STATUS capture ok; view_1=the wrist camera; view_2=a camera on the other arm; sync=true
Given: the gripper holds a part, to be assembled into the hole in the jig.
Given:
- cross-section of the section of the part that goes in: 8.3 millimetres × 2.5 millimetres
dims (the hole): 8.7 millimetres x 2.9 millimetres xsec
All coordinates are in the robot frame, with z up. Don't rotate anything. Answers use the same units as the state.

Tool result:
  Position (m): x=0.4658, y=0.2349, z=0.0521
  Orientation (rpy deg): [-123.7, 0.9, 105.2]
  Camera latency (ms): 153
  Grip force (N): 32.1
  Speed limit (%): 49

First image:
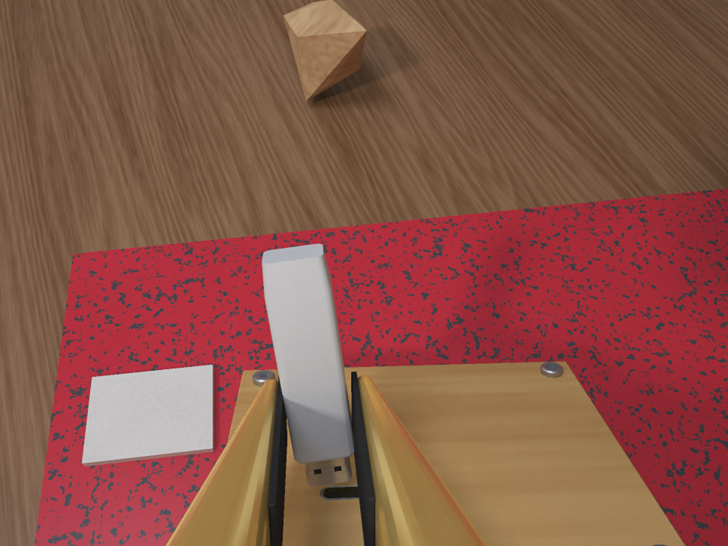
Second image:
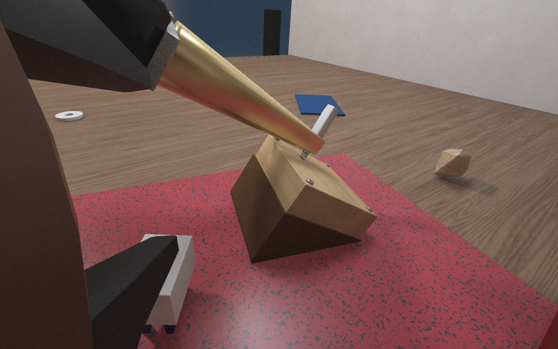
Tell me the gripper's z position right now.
0.0521

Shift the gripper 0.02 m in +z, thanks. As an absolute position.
x=0.4658, y=0.2349, z=0.0721
